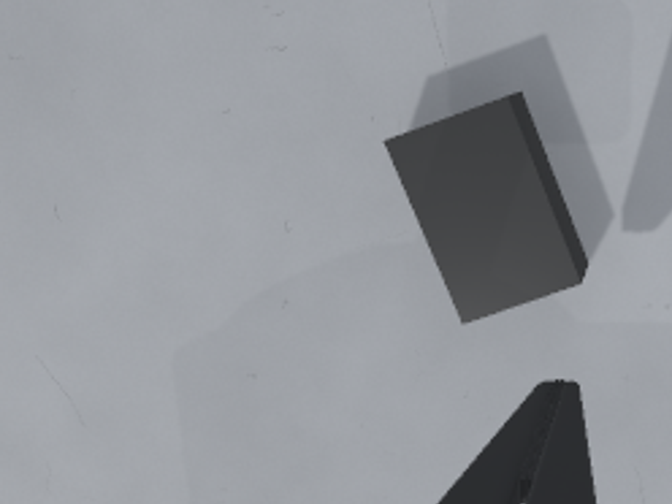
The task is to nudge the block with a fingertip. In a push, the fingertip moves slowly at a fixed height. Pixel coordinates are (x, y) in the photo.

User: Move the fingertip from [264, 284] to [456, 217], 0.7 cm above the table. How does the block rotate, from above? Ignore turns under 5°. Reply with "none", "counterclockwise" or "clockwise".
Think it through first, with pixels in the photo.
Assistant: In the photo, it goes mostly right.
The center of mass is at [492, 206].
The push's line passes through the center of mass.
Pushing right, through the center of mass, slides it with almost no turn.
Answer: none
